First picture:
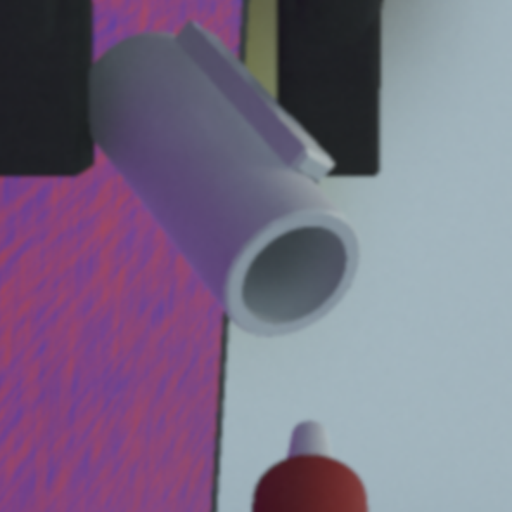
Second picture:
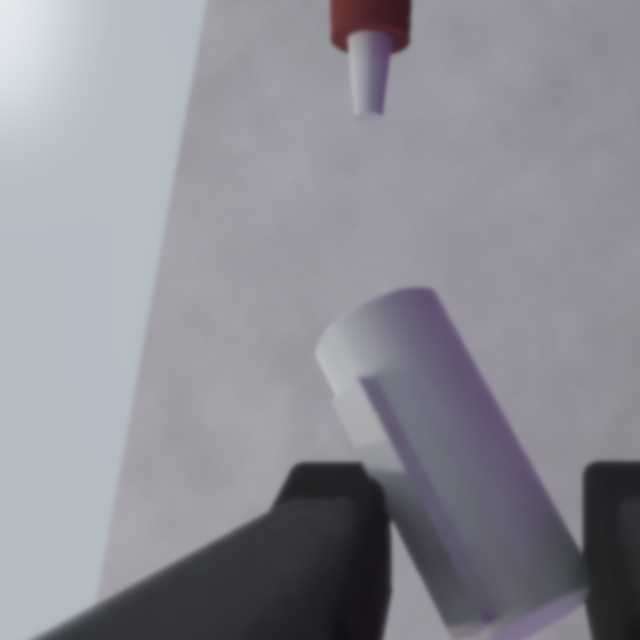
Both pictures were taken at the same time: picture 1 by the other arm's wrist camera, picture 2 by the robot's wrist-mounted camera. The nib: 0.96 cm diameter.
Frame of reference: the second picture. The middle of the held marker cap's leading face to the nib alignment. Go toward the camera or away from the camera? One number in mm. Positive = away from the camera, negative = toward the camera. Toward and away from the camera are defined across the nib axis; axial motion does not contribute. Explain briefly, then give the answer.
The second picture: leading end at (376, 324), nib at (368, 117)
The first picture: leading end at (294, 275), nib at (309, 435)
Let g be the gap along the axis, d the offset away from the second picture's camera, and s the offset to the right in the second picture
s ≈ 1.2 mm
In the second picture it looks 20.8 mm out along the axis: 0.93 g + 0.37 d = 20.8
In the first picture it looks 14.2 mm out along the axis: 0.56 g - 0.83 d - 0.07 s = 14.2
Solving: g = 23.0 mm, d = -1.7 mm
Final answer: 1.7

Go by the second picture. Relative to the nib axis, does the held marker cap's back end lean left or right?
Right

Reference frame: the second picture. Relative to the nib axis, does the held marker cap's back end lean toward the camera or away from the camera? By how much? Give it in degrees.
Toward, 12°
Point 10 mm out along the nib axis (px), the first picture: (309, 369)
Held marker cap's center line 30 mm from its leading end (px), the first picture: (157, 110)
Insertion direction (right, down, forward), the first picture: [0.00, 0.48, -0.88]
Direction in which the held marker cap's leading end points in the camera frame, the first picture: [0.46, 0.55, -0.70]
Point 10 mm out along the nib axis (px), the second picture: (367, 206)
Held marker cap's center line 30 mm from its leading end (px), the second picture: (516, 587)
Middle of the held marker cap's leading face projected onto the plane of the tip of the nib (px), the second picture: (380, 111)
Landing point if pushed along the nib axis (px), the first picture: (292, 418)

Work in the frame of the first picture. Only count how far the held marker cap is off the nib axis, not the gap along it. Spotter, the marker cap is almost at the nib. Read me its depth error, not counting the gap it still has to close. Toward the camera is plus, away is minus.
+1.7 mm
